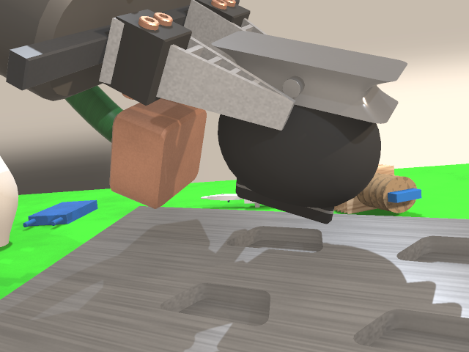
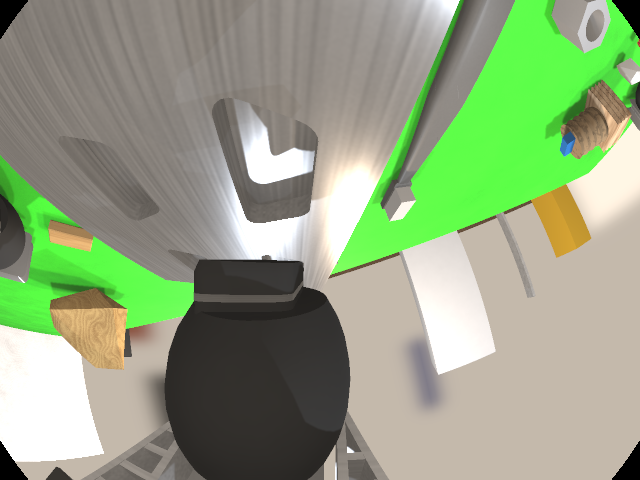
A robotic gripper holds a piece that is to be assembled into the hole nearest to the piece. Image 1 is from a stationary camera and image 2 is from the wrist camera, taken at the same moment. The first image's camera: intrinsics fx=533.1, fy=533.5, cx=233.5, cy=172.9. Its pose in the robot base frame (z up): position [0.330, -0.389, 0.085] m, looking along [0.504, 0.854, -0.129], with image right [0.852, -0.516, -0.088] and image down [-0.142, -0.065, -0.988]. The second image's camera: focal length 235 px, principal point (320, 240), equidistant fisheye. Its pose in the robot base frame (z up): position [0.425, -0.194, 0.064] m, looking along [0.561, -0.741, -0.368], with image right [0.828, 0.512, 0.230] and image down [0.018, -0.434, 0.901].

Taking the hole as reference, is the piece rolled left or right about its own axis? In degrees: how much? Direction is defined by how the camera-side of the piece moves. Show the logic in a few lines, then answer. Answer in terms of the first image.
Across its leading end, its midline runs from (244, 189) to (332, 215)
Matched to the hole, that would run from (246, 187) to (330, 217)
So it's rolled about 5° right
Final answer: right, 5°
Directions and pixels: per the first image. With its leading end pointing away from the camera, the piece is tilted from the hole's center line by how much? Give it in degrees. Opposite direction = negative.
10
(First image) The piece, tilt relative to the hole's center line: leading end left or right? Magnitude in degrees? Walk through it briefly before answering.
Leading end at (286, 202)
50 mm back along its center line: (306, 67)
If it were straight, that would be at (259, 64)
The difference has a component of 44.3 px right
At about 3.12 px/mm, that's 44.3 / 3.12 = 14.2 mm
Its rear end leans asin(14.2 / 50) = 16° that way, so its leading end points left
Final answer: left, 16°
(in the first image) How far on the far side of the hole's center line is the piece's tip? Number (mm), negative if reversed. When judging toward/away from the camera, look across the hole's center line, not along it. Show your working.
The first image: leading end at (286, 202), hole at (278, 237)
The second image: leading end at (267, 260), hole at (271, 180)
Let g be the gap along the axis, d the offset away from the first image's camera, and s the offset to the right in the first image
s ≈ 5.5 mm
In the first image it looks 11.9 mm out along the axis: 0.9 g + 0.44 d - 0.01 s = 11.9
In the second image it looks 15.8 mm out along the axis: 0.79 g - 0.39 d + 0.46 s = 15.8
Solving: g = 15.0 mm, d = -3.6 mm
Final answer: -3.6
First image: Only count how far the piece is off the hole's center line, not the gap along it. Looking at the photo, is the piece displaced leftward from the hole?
No
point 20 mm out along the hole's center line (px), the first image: (268, 189)
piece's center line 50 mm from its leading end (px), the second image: (273, 451)
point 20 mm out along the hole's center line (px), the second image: (260, 276)
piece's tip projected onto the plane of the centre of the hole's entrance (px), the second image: (273, 197)
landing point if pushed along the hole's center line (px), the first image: (294, 239)
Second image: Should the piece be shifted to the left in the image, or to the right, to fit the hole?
It should be shifted to the left.
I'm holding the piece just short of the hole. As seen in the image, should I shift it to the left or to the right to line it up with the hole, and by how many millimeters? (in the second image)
To the left, 0.9 mm
